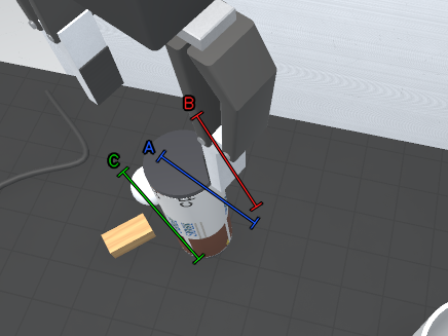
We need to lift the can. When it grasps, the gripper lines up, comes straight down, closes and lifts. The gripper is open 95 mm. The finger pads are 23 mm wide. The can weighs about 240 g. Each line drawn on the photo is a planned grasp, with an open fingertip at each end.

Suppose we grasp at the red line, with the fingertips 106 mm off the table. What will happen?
A finger catches its edge, and pushes it aside.
